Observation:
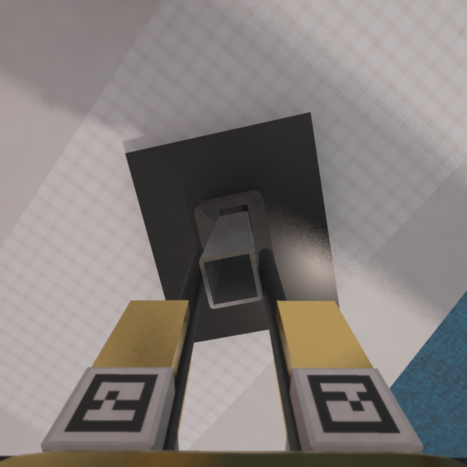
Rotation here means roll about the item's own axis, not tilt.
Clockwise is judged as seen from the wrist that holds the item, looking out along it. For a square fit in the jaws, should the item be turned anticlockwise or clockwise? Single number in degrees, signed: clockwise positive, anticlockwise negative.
+12
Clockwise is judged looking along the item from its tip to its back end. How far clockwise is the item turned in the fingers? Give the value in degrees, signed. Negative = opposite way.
+12
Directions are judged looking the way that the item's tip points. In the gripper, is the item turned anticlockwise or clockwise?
Anticlockwise
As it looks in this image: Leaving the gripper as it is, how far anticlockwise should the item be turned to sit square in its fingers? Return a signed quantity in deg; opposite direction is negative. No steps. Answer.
-12
